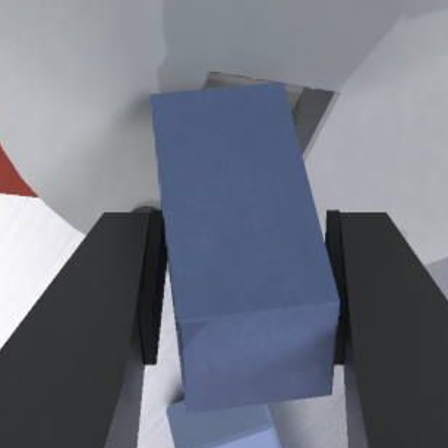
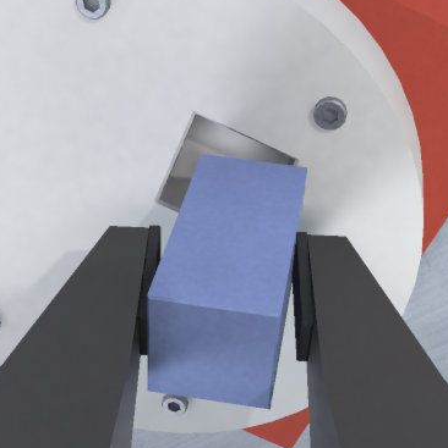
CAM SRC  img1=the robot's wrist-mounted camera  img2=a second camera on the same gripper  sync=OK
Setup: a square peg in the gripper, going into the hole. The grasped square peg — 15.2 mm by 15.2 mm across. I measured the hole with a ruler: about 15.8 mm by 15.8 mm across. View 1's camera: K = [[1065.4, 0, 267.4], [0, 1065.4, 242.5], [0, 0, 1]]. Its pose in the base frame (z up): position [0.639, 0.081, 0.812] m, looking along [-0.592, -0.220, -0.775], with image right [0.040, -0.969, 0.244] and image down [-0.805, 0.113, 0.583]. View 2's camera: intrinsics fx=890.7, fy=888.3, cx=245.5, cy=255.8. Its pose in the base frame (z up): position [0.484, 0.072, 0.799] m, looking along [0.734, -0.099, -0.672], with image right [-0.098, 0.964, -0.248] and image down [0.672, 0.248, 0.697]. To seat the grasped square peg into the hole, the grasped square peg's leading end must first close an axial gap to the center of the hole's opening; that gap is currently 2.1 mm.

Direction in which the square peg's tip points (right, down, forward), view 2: [0.15, -0.58, 0.80]
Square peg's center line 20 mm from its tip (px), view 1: (241, 261)
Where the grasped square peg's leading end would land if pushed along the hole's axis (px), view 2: (253, 197)
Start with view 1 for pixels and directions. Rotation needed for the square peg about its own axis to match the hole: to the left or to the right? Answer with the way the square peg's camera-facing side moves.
Right
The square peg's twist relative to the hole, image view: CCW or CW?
CCW
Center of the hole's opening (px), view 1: (252, 133)
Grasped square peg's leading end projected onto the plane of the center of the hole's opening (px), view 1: (216, 124)
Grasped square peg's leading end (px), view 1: (218, 136)
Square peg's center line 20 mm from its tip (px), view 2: (229, 287)
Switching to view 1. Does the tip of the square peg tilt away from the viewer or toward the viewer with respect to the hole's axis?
Away
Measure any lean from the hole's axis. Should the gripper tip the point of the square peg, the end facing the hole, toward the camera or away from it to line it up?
Toward the camera
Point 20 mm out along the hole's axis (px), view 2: (197, 252)
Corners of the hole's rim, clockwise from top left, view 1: (210, 74), (335, 94), (289, 184), (172, 170)
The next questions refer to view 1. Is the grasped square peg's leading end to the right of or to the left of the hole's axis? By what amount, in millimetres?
4 mm left
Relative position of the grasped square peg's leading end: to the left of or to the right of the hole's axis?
Left
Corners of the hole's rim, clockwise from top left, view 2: (195, 114), (295, 161), (252, 243), (157, 200)
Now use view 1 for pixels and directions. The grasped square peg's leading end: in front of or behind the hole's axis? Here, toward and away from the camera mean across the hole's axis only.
In front
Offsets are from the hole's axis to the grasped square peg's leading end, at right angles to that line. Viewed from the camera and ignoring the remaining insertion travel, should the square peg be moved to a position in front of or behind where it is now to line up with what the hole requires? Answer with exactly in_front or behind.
behind
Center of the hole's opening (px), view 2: (224, 181)
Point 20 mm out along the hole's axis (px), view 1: (281, 259)
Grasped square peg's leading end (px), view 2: (251, 204)
